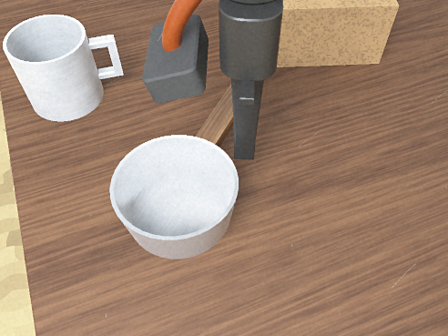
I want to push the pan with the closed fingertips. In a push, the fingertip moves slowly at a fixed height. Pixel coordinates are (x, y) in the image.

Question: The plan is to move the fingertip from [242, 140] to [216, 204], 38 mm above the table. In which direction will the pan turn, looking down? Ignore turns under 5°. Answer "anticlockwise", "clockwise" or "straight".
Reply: clockwise
